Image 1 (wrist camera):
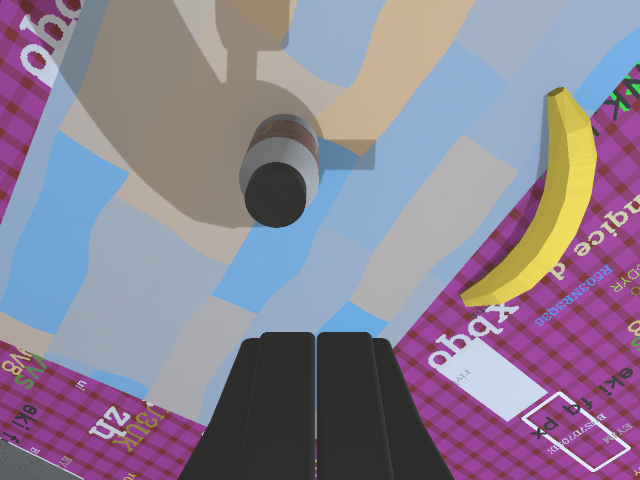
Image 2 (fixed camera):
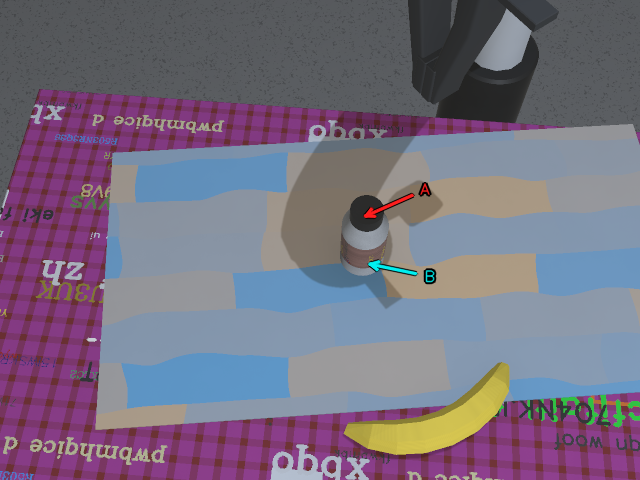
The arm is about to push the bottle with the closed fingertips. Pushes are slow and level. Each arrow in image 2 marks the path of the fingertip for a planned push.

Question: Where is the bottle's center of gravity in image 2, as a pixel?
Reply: (364, 236)

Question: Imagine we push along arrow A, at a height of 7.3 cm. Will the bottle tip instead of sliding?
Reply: Yes
